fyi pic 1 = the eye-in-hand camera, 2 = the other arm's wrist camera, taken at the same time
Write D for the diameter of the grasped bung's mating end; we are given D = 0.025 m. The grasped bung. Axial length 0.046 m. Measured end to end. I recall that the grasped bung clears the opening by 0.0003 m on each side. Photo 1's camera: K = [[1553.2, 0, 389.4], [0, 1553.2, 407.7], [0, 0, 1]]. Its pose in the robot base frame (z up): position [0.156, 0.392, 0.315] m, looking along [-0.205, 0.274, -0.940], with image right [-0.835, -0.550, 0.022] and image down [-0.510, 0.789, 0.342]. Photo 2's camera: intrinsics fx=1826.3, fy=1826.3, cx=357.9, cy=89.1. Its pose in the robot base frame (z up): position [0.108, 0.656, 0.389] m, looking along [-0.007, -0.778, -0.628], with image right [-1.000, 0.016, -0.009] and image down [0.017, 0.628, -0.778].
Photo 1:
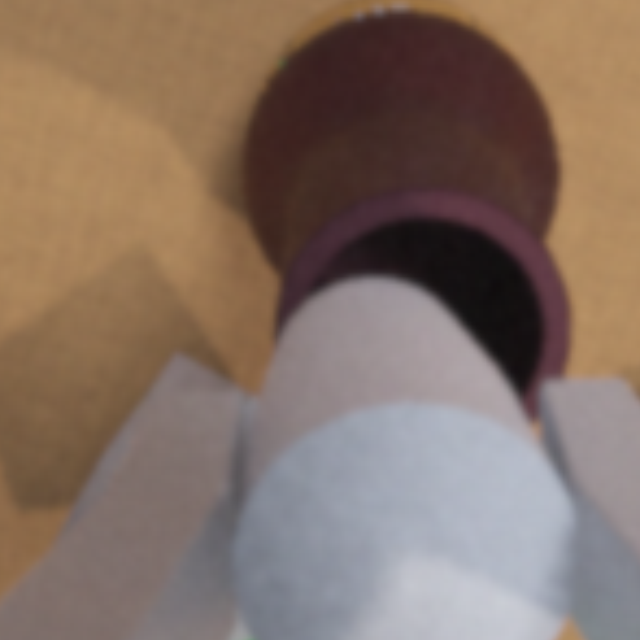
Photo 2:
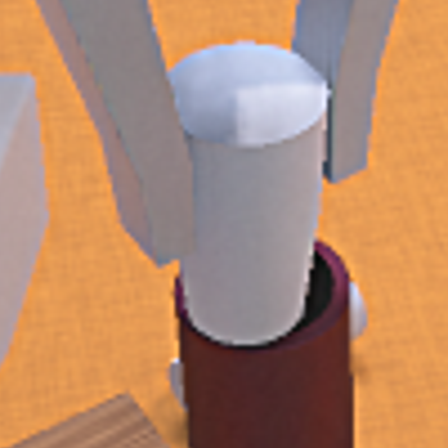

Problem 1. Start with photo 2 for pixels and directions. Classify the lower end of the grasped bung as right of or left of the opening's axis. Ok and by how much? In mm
3.1 mm left
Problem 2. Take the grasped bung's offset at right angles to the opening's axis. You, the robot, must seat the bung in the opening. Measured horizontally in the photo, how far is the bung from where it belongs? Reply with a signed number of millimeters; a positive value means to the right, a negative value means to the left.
-3.1 mm
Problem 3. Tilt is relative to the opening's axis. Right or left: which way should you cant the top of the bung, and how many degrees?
Left, 3 degrees
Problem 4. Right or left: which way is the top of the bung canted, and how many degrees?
Right, 3 degrees
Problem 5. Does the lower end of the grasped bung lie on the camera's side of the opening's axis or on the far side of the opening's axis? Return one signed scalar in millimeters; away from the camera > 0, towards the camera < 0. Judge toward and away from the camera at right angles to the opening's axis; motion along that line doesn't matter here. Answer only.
-5.6
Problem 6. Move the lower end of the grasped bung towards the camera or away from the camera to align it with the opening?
Away
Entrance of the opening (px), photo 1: (423, 336)
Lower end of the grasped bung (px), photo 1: (371, 373)
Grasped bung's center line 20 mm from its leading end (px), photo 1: (384, 443)
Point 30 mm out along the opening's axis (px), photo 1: (438, 440)
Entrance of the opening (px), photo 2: (262, 285)
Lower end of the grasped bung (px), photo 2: (245, 302)
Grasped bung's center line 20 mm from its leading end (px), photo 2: (244, 215)
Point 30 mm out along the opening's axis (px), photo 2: (254, 156)
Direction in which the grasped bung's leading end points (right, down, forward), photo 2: [-0.03, 0.79, 0.61]
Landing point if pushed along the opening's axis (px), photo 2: (245, 310)
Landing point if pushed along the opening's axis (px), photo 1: (370, 367)
